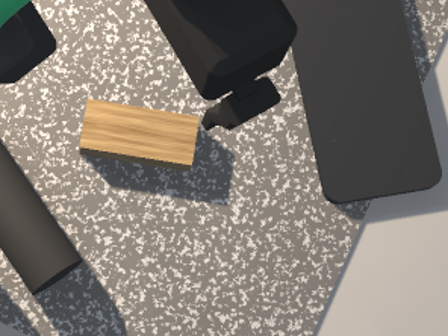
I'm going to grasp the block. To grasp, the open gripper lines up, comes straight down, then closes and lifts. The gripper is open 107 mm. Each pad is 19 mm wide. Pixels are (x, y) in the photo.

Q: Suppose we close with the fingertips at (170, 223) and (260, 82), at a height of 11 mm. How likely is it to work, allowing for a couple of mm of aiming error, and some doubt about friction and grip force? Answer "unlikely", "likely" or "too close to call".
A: unlikely
